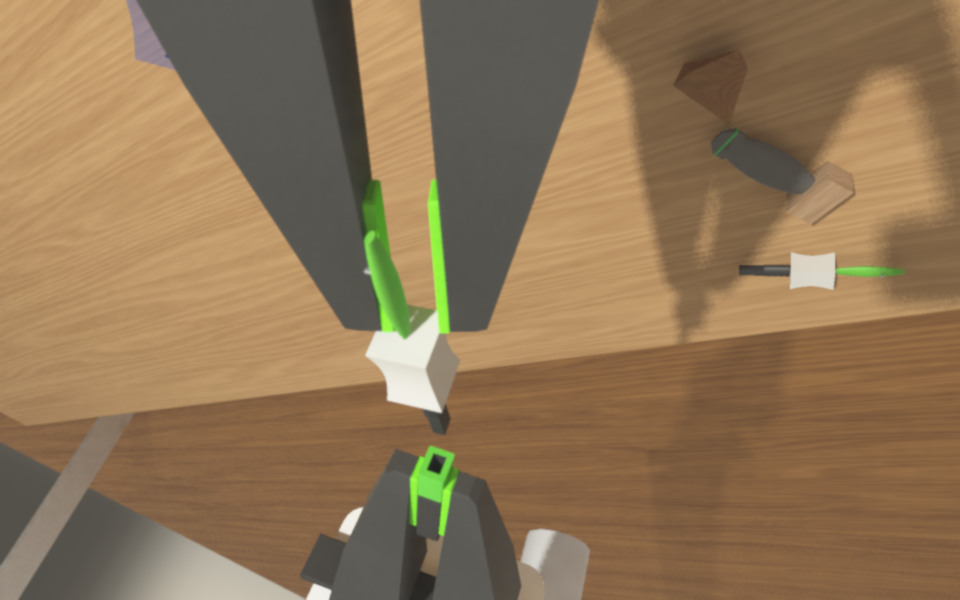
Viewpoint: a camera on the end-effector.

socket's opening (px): (436, 463)
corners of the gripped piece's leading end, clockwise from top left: (439, 416), (451, 419), (445, 435), (433, 432)
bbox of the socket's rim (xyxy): [426, 452, 446, 474]
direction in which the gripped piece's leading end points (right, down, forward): [0.12, 0.57, 0.81]
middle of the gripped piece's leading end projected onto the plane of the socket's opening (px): (440, 453)
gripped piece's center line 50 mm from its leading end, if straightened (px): (453, 301)
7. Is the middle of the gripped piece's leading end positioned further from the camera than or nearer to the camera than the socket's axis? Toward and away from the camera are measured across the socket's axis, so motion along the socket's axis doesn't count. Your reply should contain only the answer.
further
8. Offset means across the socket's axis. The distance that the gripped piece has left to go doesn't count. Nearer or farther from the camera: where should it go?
nearer
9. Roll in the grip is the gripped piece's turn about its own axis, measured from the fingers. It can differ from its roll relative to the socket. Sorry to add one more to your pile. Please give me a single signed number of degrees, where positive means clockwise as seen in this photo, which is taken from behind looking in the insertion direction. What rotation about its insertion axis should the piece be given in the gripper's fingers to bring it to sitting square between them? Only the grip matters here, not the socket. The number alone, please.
-15.3
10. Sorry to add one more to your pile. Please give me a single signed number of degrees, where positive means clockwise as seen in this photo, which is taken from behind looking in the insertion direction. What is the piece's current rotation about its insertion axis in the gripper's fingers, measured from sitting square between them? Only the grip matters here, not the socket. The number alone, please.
15.3
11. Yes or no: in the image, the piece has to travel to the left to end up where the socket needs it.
Yes
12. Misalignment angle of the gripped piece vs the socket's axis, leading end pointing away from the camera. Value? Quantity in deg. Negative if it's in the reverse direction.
+4.9
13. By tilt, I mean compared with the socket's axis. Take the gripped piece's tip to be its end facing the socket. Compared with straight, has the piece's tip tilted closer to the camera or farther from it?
Farther from the camera.
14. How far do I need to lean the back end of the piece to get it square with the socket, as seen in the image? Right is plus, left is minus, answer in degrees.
11.5°
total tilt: 12.5°
